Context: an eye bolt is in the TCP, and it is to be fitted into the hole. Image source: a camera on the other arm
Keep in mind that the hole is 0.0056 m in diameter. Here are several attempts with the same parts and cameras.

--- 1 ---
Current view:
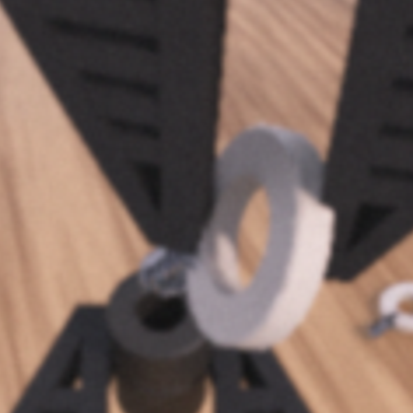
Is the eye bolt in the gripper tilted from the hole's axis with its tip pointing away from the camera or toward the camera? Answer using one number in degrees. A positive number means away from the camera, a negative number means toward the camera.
+21
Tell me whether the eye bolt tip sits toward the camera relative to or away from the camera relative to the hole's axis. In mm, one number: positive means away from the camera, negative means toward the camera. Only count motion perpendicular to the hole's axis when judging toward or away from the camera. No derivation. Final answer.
+0.2
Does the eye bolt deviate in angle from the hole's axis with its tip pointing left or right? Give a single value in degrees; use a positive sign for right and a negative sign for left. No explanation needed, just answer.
-25
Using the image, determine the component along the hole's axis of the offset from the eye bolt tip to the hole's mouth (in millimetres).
7.6 mm

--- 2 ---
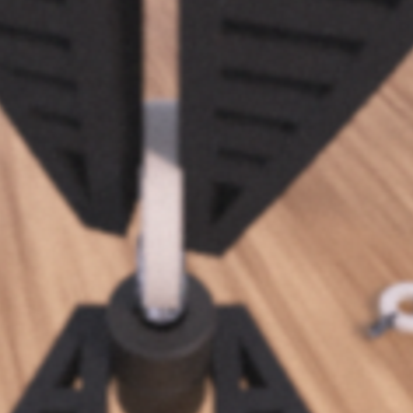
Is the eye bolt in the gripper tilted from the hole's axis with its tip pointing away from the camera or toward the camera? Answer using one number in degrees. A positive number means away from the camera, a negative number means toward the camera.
0
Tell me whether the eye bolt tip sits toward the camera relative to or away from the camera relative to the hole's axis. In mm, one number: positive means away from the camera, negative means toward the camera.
0.0
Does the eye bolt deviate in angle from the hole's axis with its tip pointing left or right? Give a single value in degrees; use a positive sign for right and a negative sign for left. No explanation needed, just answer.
0
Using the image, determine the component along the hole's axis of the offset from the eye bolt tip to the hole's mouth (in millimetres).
1.6 mm

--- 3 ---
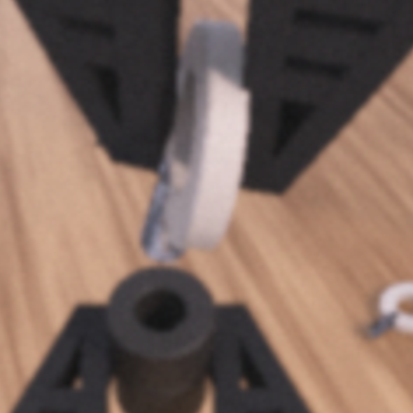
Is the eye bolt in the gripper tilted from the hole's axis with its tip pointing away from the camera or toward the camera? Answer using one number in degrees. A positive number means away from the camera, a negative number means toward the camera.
+3
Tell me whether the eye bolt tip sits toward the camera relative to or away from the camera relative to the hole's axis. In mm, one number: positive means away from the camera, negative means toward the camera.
+1.3
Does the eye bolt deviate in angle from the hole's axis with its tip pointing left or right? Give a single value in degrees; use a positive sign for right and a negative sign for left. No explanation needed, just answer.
-10
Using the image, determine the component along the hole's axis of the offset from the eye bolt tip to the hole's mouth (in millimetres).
11.7 mm

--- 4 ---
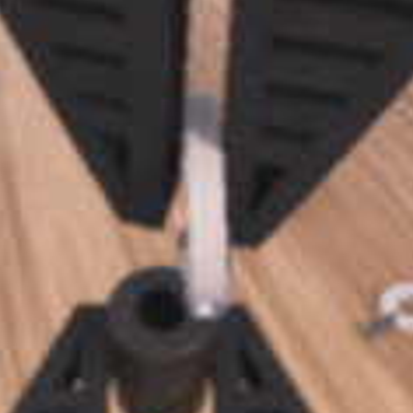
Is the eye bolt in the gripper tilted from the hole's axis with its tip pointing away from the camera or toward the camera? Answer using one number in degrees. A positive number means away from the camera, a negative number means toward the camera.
0
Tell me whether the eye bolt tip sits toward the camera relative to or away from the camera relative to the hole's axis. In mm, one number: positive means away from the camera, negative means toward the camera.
-0.6
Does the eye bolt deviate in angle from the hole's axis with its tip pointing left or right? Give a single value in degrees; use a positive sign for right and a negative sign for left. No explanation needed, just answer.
+3
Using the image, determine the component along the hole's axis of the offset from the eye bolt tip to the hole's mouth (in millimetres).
3.6 mm

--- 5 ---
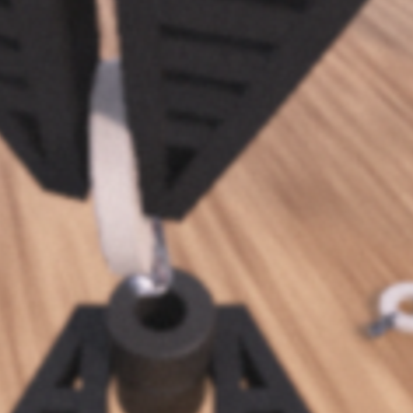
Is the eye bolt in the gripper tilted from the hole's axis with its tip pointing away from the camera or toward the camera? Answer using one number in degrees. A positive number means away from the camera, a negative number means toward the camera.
-1
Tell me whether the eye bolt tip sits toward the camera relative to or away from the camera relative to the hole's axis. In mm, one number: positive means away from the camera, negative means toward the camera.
+0.4
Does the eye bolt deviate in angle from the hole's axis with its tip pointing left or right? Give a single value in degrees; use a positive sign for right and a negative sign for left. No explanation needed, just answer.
+6
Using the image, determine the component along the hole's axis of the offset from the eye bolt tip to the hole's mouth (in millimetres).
6.5 mm

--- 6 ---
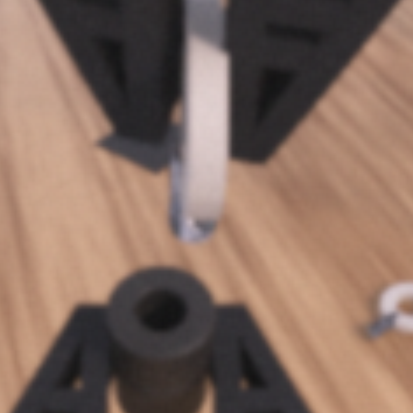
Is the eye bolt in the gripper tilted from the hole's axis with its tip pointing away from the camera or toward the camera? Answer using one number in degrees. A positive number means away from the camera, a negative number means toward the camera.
+1
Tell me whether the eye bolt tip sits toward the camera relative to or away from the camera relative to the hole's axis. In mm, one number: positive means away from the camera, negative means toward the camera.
+3.5
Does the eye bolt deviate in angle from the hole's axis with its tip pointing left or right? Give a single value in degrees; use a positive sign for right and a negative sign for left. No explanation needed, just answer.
-1
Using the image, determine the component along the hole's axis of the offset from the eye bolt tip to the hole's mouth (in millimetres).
11.9 mm

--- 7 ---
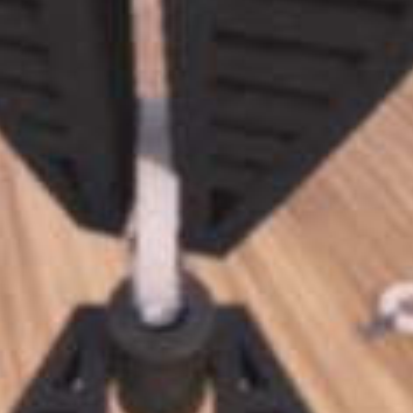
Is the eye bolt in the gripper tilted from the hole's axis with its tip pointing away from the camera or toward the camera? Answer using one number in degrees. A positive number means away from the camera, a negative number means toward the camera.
-1
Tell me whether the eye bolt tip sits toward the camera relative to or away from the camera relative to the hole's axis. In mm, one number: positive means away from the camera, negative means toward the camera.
-2.2
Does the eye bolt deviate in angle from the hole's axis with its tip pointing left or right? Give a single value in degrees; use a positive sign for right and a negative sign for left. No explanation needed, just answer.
0
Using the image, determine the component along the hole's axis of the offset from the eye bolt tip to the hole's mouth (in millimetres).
4.8 mm
